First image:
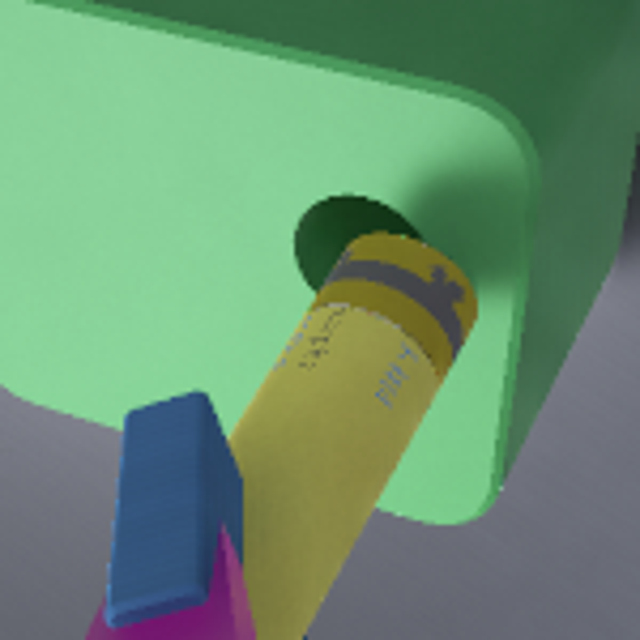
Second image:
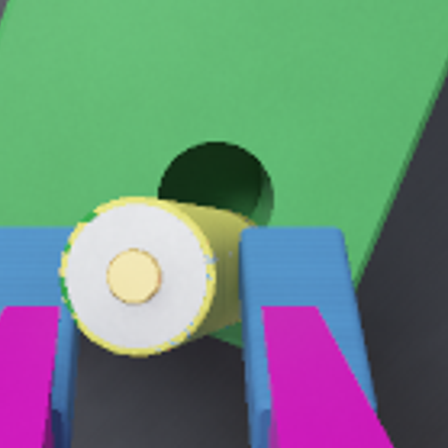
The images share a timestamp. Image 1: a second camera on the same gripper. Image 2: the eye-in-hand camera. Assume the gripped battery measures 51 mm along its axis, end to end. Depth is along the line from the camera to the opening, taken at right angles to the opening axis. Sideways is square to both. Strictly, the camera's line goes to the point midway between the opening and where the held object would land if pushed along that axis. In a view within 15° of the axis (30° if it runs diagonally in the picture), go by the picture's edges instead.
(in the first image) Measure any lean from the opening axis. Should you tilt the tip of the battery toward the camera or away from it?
away
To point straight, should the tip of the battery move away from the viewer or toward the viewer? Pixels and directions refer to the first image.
away
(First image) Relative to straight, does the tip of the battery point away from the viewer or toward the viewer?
toward
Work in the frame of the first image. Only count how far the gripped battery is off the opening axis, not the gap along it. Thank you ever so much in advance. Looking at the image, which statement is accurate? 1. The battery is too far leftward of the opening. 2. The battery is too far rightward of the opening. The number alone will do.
2
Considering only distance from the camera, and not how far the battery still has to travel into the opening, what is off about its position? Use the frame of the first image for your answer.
It is too close to the camera
